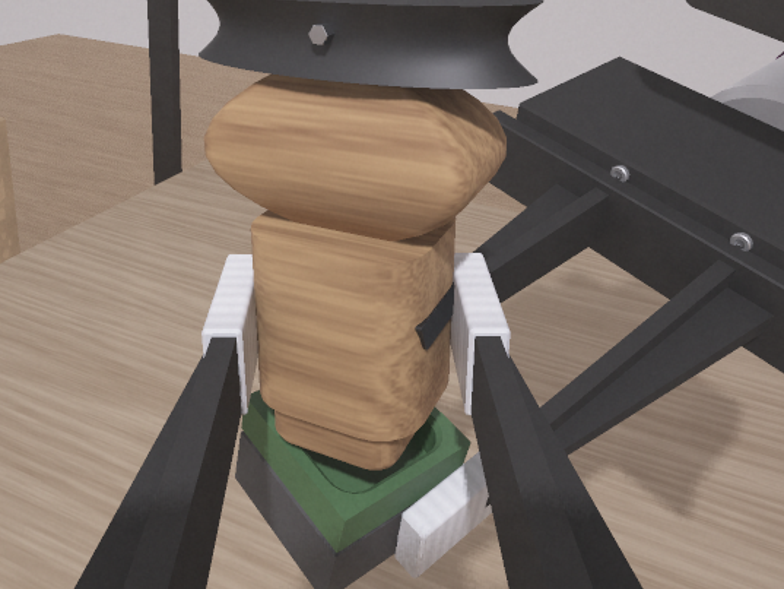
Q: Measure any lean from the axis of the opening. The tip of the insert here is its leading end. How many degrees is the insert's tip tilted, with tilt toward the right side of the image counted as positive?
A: 12°

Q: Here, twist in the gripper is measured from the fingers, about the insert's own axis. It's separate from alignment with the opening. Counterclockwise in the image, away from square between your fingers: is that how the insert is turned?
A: No

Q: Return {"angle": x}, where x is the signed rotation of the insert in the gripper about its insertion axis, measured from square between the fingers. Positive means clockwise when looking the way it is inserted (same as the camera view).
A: {"angle": 26}

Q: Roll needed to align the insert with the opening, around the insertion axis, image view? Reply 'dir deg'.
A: cw 24

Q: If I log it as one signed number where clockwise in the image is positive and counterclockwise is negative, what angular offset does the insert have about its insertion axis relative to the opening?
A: -24°

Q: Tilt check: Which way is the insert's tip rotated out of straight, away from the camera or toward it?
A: The tip is rotated 9° toward the camera.

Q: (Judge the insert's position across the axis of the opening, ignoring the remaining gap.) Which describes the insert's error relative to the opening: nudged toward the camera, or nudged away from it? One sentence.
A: It's nudged toward the camera.

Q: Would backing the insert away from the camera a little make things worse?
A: No

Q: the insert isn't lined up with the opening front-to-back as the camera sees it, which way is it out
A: forward, toward the camera
